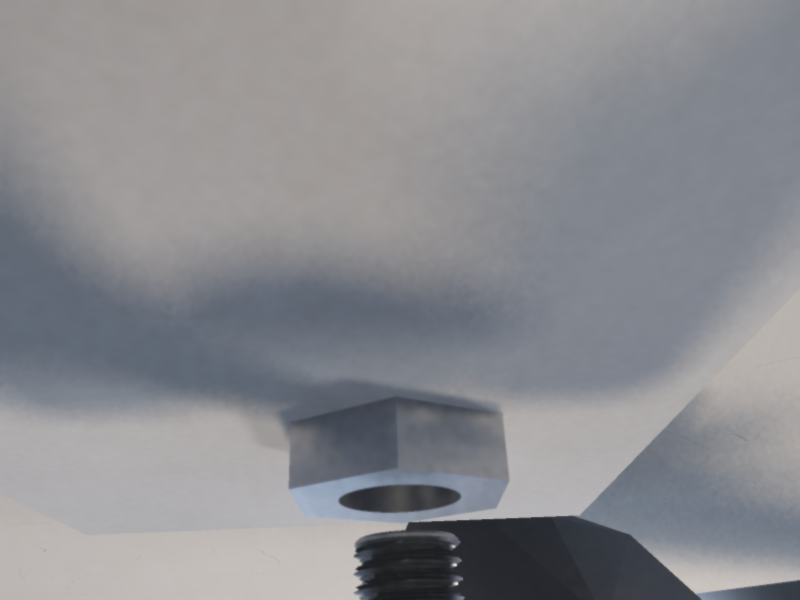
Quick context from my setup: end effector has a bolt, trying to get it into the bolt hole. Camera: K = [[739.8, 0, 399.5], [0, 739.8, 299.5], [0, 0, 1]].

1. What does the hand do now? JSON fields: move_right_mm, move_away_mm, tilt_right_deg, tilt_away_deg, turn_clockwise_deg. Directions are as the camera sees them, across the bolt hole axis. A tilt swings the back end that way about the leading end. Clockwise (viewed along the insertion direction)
{"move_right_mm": -0.4, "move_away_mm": 0.0, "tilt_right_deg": 0, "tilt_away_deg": 0, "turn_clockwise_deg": 0}
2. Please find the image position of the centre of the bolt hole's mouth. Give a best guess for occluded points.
(399, 499)
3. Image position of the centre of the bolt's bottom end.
(406, 539)
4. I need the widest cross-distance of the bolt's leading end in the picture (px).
104 px
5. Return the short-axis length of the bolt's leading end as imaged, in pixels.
19 px
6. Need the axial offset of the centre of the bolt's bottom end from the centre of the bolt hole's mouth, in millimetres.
2.9 mm
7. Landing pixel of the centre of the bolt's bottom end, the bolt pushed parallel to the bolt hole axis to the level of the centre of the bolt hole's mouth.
(404, 499)
